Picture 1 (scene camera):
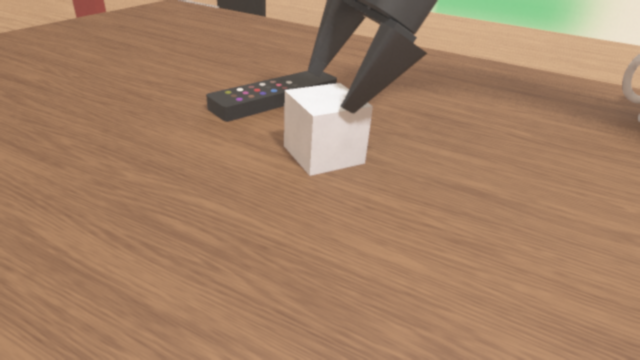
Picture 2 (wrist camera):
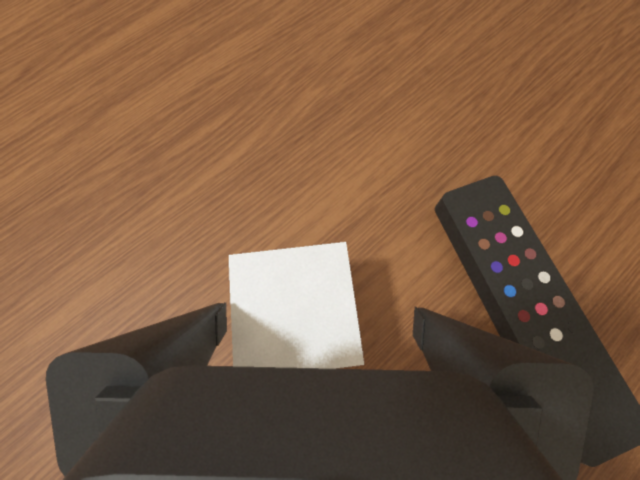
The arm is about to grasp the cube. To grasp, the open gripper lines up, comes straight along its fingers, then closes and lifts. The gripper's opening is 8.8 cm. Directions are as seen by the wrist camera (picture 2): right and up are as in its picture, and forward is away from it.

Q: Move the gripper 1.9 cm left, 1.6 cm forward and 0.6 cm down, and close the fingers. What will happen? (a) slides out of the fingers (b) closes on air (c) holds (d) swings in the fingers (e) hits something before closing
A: c

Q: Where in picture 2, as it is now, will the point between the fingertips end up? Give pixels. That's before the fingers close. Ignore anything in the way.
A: (282, 324)
